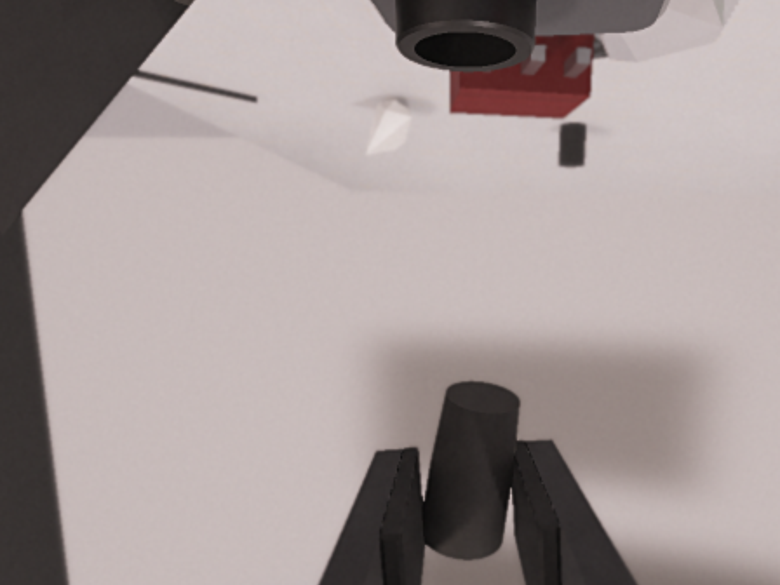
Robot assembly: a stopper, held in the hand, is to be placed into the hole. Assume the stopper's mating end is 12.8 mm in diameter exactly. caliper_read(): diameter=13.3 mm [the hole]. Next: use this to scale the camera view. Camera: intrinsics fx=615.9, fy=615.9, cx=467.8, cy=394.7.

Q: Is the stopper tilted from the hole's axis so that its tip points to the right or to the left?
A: Right
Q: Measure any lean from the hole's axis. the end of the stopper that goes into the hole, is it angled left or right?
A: right
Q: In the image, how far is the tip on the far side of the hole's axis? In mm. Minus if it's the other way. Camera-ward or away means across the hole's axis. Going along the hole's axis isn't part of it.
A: -1
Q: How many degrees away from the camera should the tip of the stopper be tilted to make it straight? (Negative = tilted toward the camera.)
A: 13°
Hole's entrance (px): (465,51)
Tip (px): (483,396)
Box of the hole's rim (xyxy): [414, 31, 515, 67]
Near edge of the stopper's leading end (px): (482,412)
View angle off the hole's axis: 72 degrees
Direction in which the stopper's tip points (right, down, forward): [0.13, -0.90, -0.41]
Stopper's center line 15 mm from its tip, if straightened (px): (481,495)
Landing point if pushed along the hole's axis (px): (490,48)
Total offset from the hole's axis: 3 mm
